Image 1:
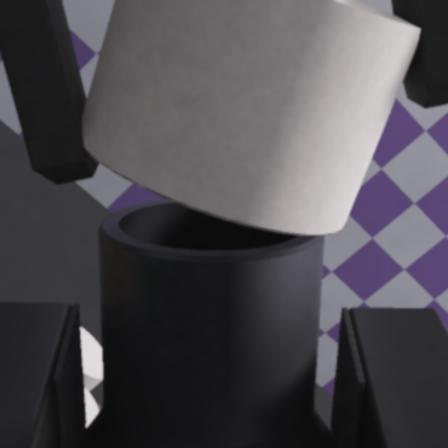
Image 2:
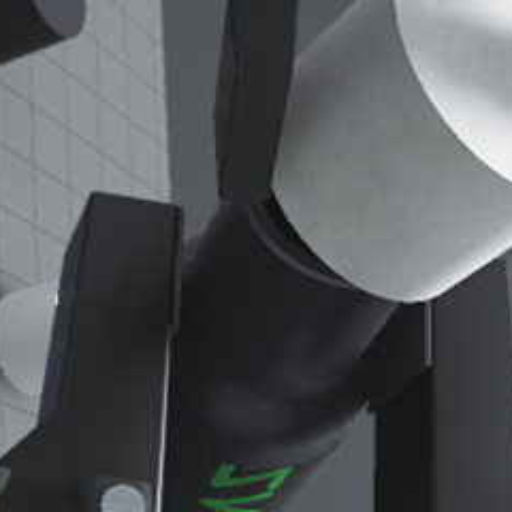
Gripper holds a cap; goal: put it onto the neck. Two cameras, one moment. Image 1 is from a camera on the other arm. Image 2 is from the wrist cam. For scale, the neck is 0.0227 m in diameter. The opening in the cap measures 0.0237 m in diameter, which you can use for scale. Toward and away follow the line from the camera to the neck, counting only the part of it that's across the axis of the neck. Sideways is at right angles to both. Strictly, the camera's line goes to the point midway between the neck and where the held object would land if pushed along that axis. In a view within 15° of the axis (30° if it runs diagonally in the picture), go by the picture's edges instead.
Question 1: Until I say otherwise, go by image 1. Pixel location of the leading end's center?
[212, 177]
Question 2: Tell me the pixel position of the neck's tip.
[211, 223]
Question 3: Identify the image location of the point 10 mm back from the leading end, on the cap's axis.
[247, 76]
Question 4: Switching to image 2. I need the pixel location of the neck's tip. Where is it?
[343, 194]
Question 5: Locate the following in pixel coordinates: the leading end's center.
[365, 181]
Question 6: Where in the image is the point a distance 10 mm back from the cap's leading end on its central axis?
[436, 123]
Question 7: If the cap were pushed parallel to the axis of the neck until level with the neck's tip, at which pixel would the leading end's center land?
[344, 215]
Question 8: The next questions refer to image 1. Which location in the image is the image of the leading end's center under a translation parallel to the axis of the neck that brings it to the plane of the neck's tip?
[211, 230]
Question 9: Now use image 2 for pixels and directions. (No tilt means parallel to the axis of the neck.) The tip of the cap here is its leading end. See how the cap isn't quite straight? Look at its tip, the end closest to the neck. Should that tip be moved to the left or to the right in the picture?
Right
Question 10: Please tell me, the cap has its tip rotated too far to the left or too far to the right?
Too far to the left.
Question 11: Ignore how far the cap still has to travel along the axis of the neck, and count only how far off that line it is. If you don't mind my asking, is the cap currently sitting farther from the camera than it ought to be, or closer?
closer
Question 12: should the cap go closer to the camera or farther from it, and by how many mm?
farther from the camera, 2.3 mm
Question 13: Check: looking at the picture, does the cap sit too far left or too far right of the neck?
Too far right
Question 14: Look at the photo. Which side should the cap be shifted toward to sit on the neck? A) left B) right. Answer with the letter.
A
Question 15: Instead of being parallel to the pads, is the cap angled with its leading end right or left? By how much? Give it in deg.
30 degrees left
